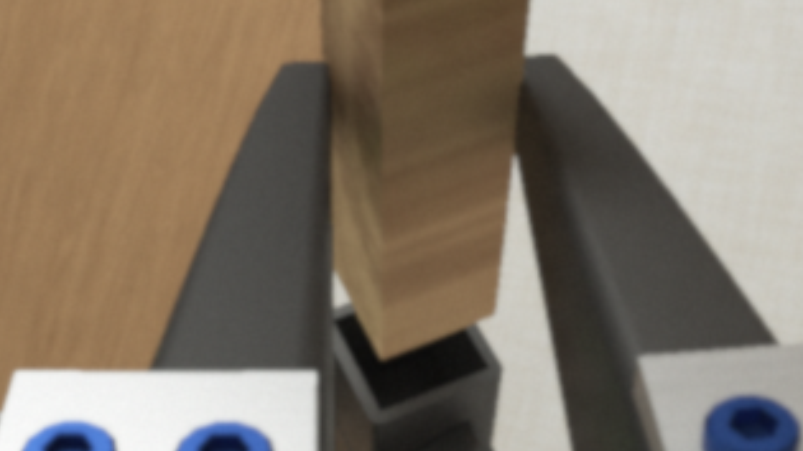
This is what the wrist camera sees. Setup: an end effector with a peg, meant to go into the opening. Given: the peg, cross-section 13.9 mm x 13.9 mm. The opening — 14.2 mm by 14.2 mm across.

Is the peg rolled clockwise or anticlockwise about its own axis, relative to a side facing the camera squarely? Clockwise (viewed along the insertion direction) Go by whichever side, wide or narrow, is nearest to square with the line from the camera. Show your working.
Across its leading end, its midline runs from (355, 311) to (467, 269)
Square to the camera, that would run from (350, 288) to (474, 291)
So it's rolled about 27° anticlockwise
Final answer: anticlockwise
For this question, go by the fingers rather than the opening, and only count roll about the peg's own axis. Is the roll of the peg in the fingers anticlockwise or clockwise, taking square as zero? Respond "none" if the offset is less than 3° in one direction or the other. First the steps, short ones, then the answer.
Across its leading end, its midline runs from (355, 311) to (467, 269)
Square in the fingers, that would run from (350, 292) to (474, 288)
So it's rolled about 22° anticlockwise
Final answer: anticlockwise
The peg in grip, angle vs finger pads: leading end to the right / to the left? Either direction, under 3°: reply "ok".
ok
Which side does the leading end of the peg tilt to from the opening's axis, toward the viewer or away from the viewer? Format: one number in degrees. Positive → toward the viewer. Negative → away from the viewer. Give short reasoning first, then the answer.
Leading end at (412, 290)
30 mm back along its center line: (418, 113)
If it were straight, that would be at (417, 112)
The difference has a component of 0.1 px toward the viewer
At about 7.68 px/mm, that's 0.1 / 7.68 = 0.0 mm
Its tail end leans asin(0.0 / 30) = 0° that way
Final answer: 0
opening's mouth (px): (409, 343)
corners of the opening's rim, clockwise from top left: (331, 319), (437, 279), (490, 367), (380, 411)
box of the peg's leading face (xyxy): [331, 225, 495, 359]
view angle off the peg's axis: 35°
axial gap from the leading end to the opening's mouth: 11.3 mm
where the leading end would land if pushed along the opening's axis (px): (410, 343)
